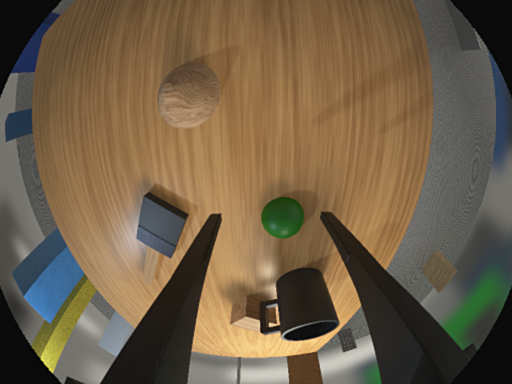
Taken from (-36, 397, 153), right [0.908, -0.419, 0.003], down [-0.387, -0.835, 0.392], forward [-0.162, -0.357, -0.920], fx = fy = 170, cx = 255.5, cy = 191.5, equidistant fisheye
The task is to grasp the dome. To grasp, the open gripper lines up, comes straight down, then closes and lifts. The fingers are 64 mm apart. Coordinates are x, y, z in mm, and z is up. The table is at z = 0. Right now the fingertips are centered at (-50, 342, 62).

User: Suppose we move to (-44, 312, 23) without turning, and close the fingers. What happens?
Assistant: The fingers miss it, and close on air.
